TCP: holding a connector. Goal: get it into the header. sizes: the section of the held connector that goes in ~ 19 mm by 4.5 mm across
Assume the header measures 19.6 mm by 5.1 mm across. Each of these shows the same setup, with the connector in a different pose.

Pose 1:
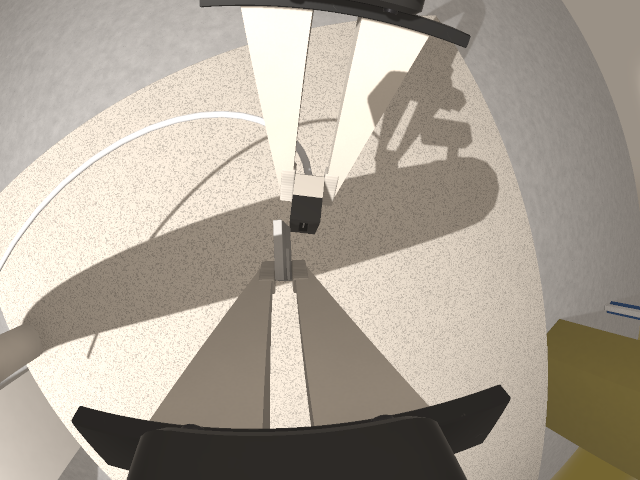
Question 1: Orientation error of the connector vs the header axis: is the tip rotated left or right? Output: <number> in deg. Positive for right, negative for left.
-9
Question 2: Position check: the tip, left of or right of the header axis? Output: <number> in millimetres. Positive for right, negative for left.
-12
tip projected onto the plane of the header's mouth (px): [282, 222]

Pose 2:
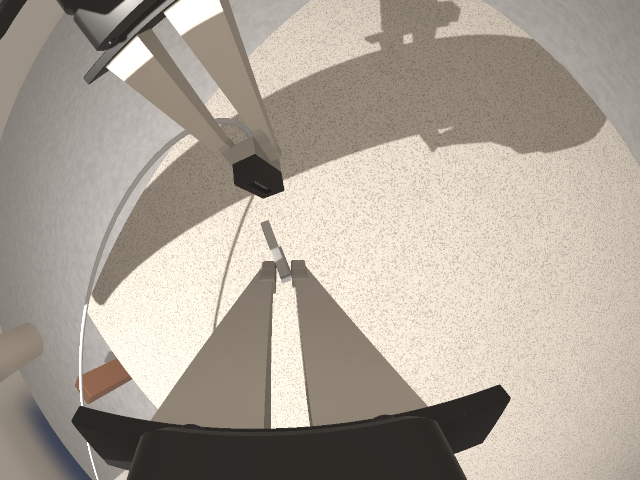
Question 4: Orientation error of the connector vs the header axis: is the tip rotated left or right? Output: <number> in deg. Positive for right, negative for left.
-11
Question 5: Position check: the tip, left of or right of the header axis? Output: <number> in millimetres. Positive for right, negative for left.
0
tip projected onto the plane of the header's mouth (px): [260, 186]

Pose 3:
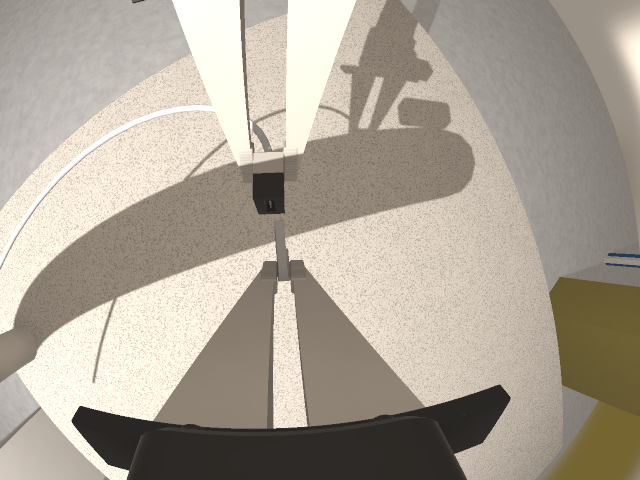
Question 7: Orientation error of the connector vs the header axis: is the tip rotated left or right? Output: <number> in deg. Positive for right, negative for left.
-3
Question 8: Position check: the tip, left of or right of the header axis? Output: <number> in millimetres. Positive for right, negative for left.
4
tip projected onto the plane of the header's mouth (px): [278, 206]

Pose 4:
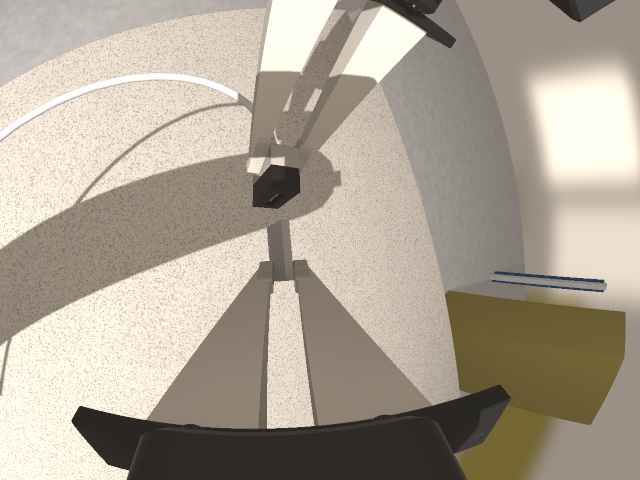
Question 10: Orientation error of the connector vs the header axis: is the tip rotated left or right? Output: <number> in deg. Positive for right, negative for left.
-3
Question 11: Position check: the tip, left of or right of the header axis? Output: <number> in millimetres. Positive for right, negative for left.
1
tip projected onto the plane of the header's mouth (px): [276, 201]

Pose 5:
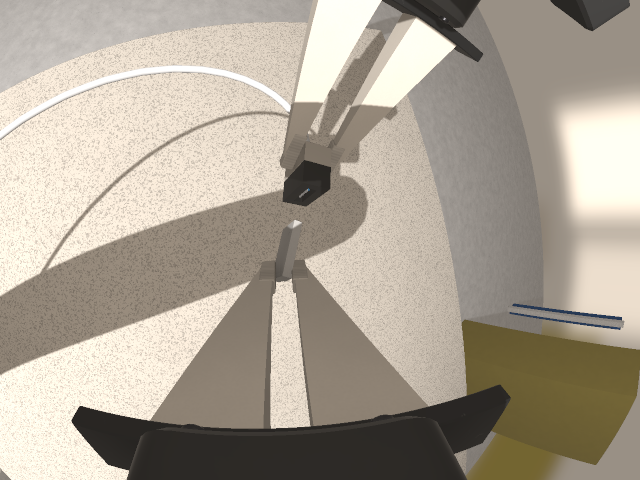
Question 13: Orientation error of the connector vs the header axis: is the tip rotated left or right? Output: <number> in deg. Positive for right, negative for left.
8
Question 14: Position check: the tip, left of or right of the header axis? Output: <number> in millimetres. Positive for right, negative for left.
-6
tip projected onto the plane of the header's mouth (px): [294, 197]
